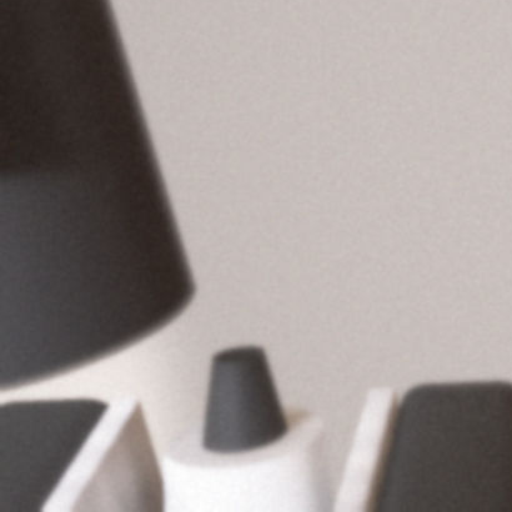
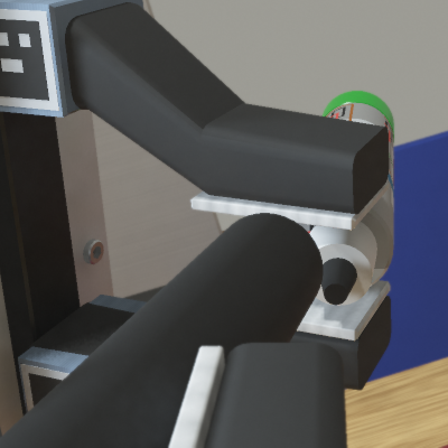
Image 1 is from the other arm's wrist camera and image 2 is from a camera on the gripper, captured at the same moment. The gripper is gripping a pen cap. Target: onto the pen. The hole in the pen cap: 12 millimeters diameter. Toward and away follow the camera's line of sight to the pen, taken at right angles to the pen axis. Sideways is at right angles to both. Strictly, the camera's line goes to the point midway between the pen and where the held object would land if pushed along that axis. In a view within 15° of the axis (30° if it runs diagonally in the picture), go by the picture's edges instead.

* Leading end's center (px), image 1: (62, 332)
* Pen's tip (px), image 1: (238, 353)
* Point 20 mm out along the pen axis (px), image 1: (212, 54)
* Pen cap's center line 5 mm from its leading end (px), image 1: (35, 252)
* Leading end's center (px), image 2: (268, 266)
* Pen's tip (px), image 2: (335, 294)
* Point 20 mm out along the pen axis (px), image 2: (324, 377)
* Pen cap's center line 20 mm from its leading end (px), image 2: (220, 326)
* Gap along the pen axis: 5 mm
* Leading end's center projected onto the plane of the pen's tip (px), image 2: (273, 251)
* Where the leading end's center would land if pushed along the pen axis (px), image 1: (70, 408)
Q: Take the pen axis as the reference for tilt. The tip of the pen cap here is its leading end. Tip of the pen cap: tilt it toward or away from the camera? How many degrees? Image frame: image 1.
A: Toward, 3.1°
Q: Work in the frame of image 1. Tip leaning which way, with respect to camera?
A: Away from the camera.
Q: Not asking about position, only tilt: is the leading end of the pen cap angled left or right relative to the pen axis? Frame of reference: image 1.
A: Right
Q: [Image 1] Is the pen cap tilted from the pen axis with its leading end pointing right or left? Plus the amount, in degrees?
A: 10.1 deg right
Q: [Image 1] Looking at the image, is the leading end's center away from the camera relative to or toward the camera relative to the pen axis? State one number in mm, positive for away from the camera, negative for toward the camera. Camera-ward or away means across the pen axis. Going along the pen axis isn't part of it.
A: -5
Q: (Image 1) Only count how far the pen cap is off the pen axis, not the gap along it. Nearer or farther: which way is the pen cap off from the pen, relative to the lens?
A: Nearer
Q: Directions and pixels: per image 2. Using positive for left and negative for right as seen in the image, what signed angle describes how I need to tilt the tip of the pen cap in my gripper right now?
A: 8.7°
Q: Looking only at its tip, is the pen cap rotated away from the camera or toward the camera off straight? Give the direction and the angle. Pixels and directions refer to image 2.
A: Away from the camera, 6.1°
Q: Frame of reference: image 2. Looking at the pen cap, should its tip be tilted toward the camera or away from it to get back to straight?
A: toward
